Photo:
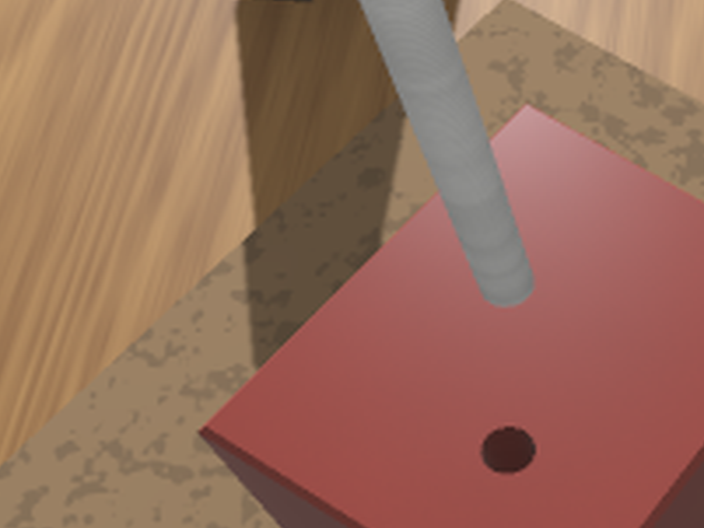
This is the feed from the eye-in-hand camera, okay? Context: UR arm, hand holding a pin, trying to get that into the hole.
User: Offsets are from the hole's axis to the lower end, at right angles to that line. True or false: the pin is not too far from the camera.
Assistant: False
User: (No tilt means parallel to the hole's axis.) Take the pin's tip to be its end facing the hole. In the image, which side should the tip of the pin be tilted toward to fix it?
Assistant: Left
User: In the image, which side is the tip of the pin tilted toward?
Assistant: Right
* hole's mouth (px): [508, 450]
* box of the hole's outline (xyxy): [480, 426, 535, 474]
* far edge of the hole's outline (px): [501, 427]
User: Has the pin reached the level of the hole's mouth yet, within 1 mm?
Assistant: no
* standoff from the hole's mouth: 13.2 mm
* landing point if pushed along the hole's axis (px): [526, 354]
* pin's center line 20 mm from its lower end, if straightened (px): [468, 141]
